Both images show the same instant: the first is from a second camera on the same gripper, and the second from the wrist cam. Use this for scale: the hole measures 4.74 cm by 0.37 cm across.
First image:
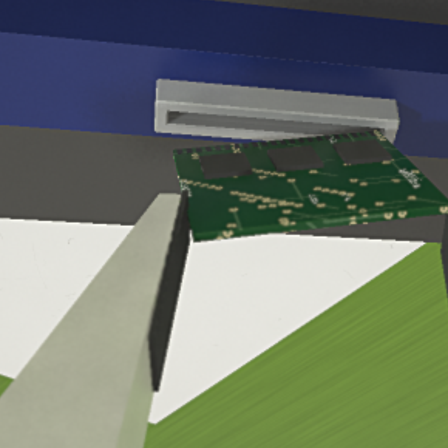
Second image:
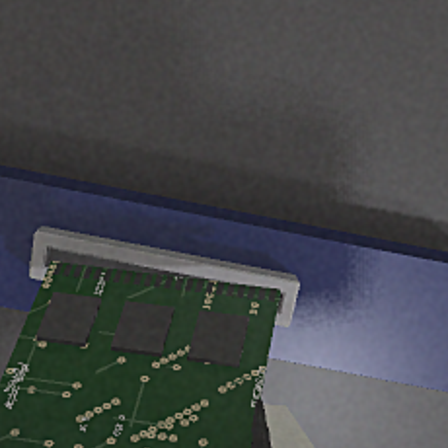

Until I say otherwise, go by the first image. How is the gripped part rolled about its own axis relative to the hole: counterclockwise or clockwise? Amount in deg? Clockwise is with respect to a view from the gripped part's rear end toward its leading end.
Counterclockwise, 8 deg
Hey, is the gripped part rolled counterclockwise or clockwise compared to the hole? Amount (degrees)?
Counterclockwise, 8 deg
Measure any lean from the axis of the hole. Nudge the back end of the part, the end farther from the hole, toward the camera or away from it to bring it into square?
Away from it
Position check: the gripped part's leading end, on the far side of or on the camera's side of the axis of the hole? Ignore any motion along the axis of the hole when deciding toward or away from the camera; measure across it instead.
Far side
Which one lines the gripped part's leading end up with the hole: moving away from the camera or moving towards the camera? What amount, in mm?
Towards, 1.3 mm
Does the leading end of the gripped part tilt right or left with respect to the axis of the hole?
Left
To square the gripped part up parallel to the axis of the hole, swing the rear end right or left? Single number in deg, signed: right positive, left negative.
-9
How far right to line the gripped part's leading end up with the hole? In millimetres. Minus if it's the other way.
0.2
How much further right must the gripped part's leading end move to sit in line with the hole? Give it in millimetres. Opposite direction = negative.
0.2
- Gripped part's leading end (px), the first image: (278, 143)
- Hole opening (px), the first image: (278, 127)
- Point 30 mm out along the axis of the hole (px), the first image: (283, 233)
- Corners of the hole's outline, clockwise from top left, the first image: (168, 112), (385, 129), (381, 141), (168, 124)
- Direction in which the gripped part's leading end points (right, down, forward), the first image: [-0.24, -0.37, 0.90]
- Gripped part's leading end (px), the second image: (164, 277)
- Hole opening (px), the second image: (163, 280)
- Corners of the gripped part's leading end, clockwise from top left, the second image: (52, 260), (278, 288), (278, 294), (53, 267)
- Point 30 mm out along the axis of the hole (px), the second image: (156, 315)
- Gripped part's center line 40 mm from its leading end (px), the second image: (117, 429)
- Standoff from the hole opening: 3.6 mm
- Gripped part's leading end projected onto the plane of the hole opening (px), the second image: (164, 273)
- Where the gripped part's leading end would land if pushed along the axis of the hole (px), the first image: (277, 131)
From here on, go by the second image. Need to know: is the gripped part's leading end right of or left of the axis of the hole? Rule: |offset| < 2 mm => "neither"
neither
